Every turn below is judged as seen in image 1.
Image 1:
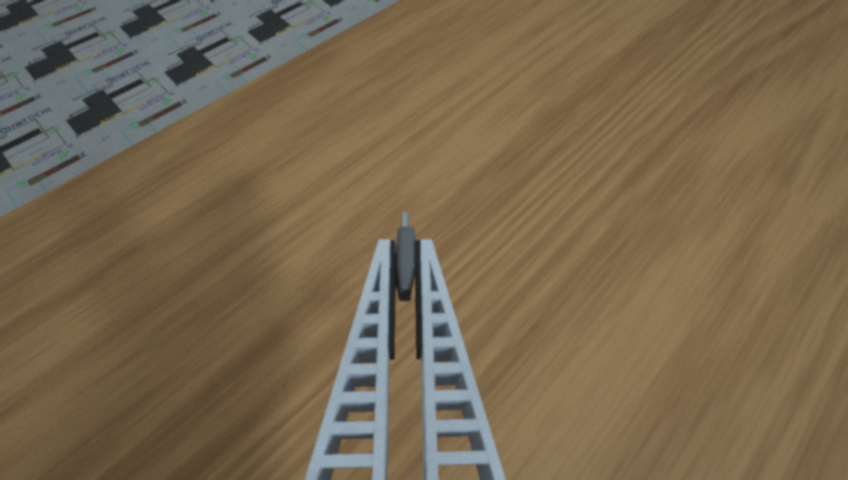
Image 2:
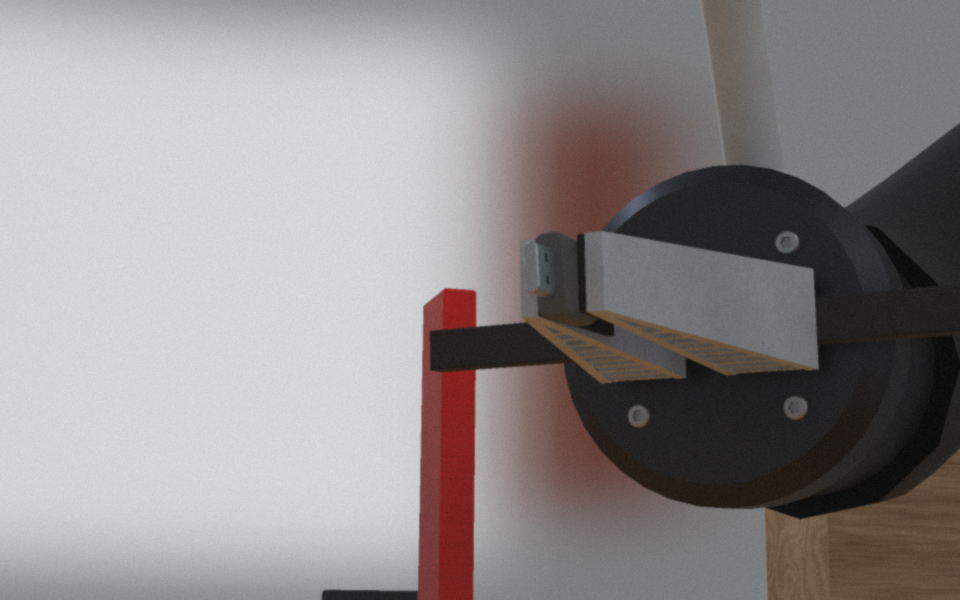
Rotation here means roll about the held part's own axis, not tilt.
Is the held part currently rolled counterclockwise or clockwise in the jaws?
Clockwise
